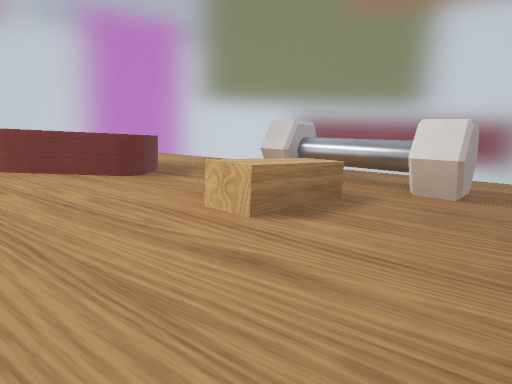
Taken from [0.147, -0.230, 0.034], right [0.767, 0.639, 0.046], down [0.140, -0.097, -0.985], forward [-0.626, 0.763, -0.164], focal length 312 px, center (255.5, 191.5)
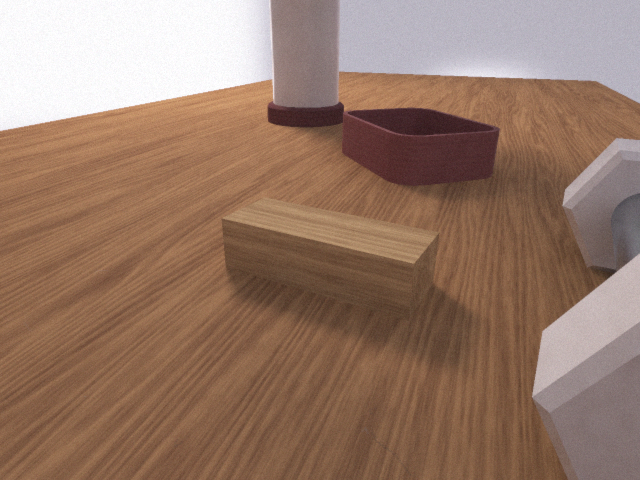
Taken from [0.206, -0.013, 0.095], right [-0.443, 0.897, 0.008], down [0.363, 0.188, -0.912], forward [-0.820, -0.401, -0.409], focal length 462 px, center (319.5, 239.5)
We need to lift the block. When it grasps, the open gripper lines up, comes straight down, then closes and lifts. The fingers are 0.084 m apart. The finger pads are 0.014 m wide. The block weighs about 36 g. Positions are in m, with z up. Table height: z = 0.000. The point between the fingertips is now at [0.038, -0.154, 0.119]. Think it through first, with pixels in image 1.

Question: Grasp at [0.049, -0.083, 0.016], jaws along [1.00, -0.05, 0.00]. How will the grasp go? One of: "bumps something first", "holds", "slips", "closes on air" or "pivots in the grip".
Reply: Open fingertips: [236, 166] and [358, 182]
Their height above the table: 0.016 m
Way in: clear.
The fingers overlap it by 0.007 m from their tips.
Width at the pads: 0.030 m
Once gripped, the pads press on it head-on.
Weight: about 36 g
Center of mass: [281, 181], 0.004 m horizontally from the middle of where it's gripped
The pads can hold that.
Answer: holds
